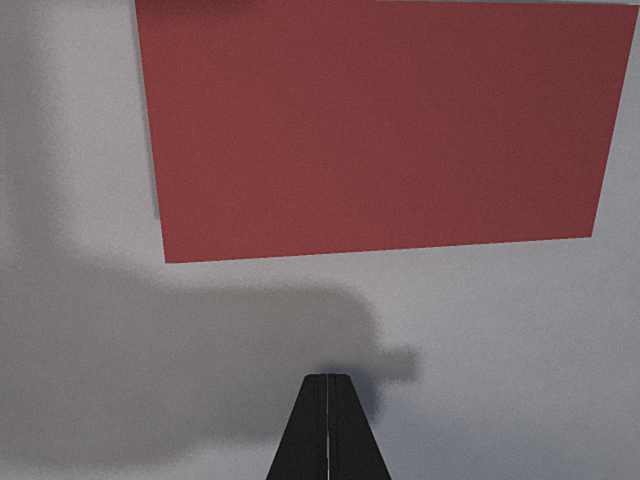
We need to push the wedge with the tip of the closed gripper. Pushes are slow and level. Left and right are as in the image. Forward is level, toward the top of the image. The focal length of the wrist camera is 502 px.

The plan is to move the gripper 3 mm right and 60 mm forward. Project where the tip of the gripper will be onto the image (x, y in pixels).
(342, 160)

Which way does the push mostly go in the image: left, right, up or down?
up

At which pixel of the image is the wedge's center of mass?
(340, 132)

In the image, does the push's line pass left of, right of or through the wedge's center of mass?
Through it

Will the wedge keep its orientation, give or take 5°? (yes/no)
yes
